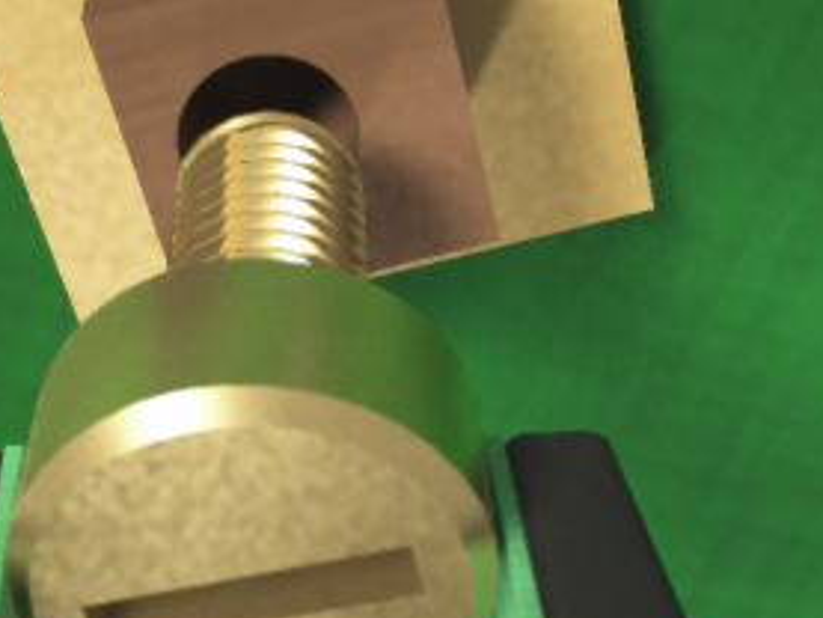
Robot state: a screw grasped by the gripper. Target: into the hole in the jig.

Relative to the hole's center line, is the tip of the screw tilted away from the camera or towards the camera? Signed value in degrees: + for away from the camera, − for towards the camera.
-3.3

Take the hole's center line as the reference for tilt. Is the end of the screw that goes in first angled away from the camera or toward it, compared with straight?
toward

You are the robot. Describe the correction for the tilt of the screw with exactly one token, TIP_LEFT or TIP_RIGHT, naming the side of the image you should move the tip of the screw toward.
TIP_LEFT

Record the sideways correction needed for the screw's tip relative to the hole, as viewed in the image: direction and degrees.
Left, 2.7°

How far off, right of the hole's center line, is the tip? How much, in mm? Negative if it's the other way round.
0

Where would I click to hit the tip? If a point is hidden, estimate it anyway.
(270, 191)

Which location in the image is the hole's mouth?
(268, 140)

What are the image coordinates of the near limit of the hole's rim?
(264, 54)

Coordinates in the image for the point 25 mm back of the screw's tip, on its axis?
(264, 329)

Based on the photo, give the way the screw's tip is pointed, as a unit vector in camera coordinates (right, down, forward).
[0.03, -0.59, 0.80]

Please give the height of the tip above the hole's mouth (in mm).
12

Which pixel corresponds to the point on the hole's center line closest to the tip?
(270, 191)

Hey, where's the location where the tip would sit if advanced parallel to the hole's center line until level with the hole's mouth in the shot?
(268, 140)

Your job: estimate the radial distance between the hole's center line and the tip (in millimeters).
0
